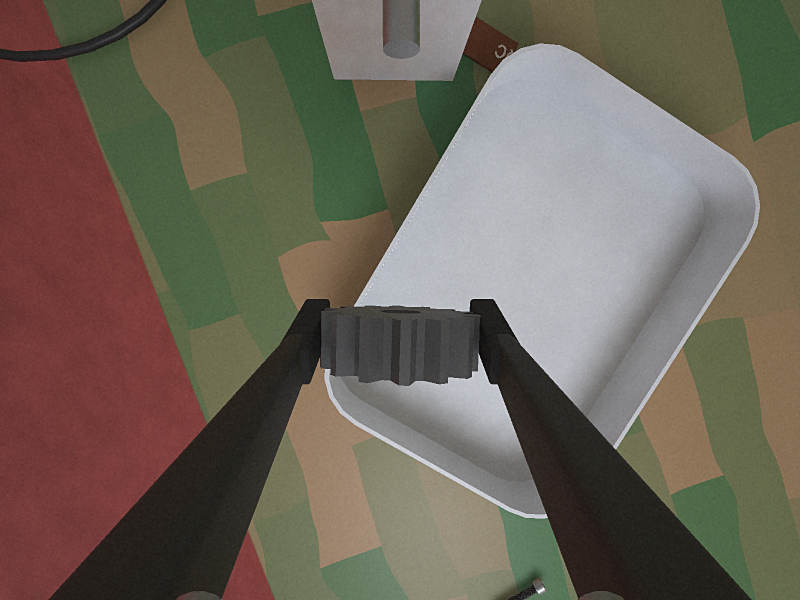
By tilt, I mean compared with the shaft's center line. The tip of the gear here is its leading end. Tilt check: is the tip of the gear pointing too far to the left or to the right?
right

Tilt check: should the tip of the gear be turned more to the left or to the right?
left

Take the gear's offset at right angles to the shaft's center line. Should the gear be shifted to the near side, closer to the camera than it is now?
Yes

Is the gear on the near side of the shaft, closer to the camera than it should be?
No
